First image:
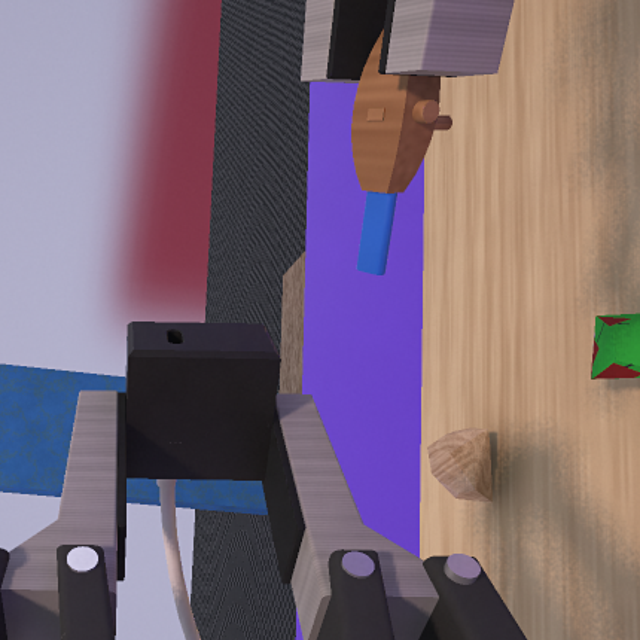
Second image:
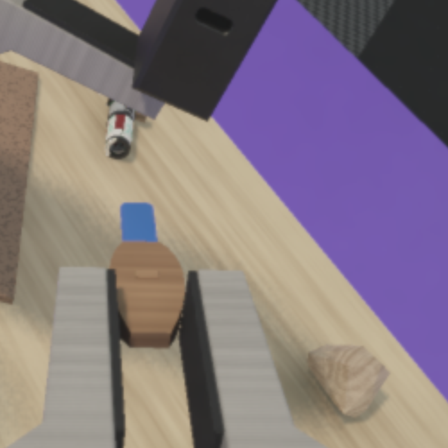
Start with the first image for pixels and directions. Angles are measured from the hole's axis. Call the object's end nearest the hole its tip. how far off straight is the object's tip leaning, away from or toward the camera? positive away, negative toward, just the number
-6°
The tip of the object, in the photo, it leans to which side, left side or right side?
right
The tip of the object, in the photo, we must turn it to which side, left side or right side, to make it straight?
left
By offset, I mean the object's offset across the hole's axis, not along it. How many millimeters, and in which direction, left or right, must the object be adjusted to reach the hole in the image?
32.5 mm, left
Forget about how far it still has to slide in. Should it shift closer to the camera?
Yes
